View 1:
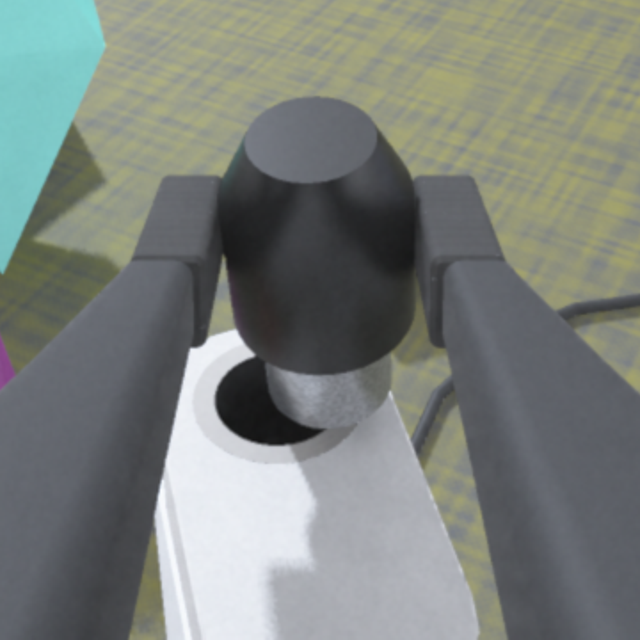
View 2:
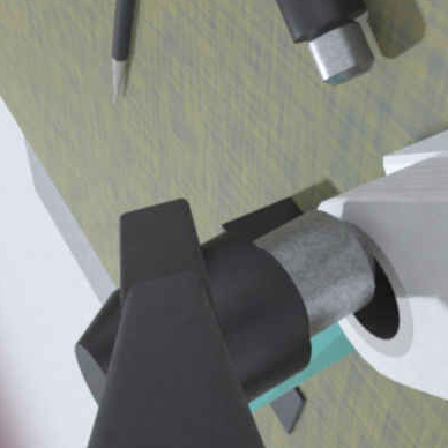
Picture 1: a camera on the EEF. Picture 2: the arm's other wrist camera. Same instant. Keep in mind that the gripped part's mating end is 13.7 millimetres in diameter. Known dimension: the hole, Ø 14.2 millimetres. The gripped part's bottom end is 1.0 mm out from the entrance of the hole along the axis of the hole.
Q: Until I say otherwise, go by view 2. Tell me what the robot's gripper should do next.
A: Swing the gripped part's rear end 6 degrees up in the image and 3 degrees away from the camera, pivoting on its tip. Shift the gripped part 5.2 mm down in the image and 2.8 mm away from the camera. Then slide it straight in.
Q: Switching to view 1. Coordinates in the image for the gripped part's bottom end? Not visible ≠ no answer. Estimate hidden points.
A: (331, 389)
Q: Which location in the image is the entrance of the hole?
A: (278, 397)
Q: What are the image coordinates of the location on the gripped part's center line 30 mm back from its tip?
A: (315, 190)
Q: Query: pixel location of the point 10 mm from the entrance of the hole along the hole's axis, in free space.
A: (276, 331)
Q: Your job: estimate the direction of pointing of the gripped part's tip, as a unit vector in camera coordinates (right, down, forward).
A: [0.06, 0.78, 0.63]
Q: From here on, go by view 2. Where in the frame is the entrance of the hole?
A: (364, 288)
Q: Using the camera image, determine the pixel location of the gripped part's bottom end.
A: (348, 251)
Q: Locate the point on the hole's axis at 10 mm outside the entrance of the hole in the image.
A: (298, 318)
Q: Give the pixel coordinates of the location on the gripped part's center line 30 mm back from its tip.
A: (150, 364)
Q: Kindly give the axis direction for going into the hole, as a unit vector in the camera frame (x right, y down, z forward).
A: [0.91, -0.36, 0.22]
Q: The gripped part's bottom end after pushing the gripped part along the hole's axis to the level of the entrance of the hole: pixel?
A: (355, 248)
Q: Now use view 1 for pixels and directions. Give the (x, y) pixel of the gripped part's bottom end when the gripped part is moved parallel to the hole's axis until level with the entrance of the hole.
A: (331, 396)
